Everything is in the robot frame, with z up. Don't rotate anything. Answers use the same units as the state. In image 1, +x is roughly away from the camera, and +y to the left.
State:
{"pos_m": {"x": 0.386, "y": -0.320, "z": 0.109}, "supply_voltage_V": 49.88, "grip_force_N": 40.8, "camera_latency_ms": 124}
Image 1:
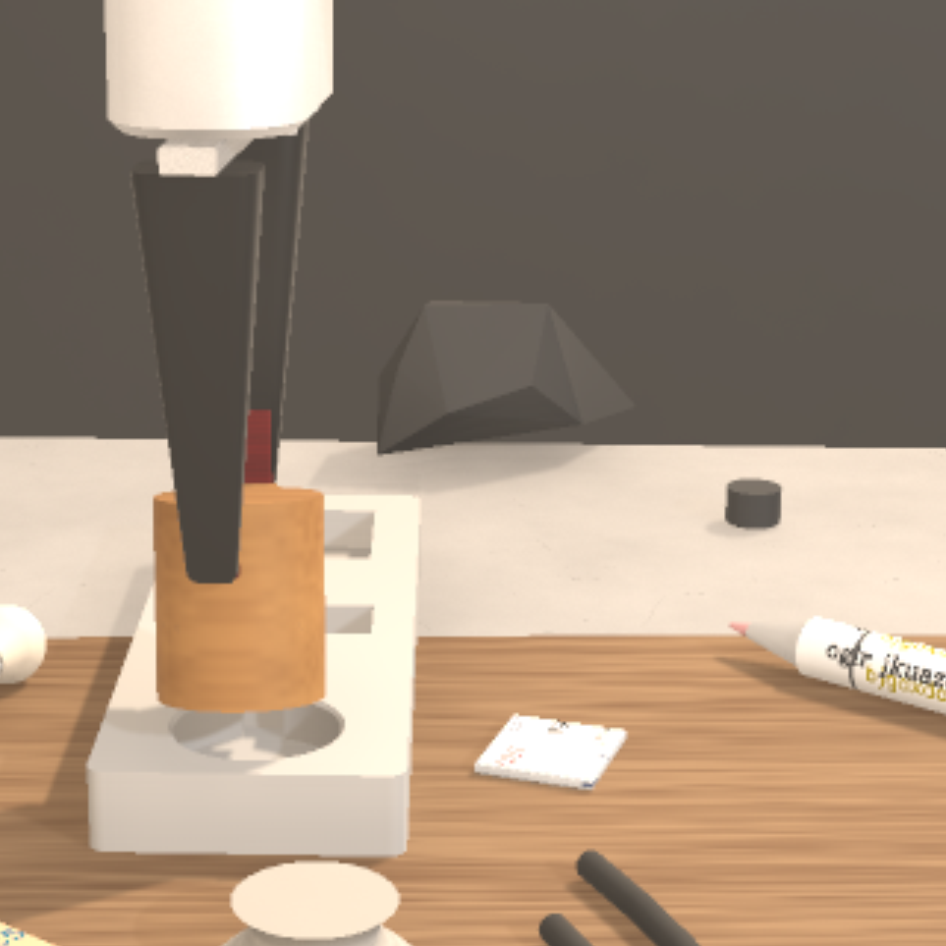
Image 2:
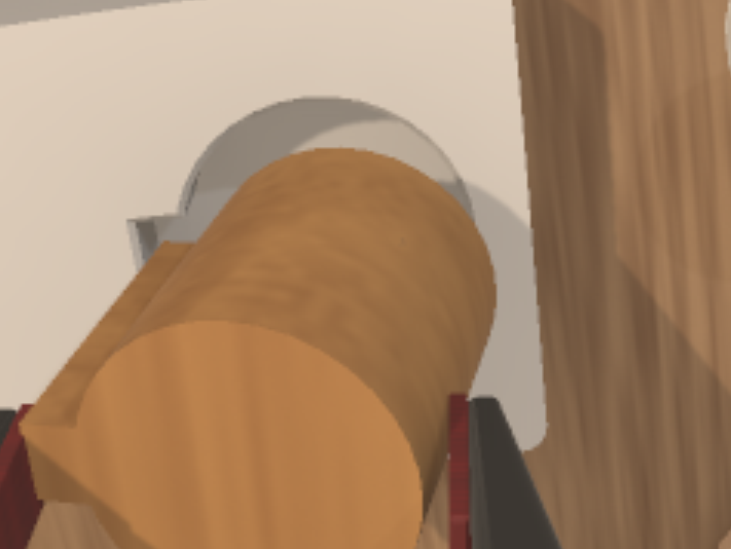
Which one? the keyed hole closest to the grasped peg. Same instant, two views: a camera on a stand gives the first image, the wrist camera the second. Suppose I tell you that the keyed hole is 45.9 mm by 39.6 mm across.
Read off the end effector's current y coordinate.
-0.320 m
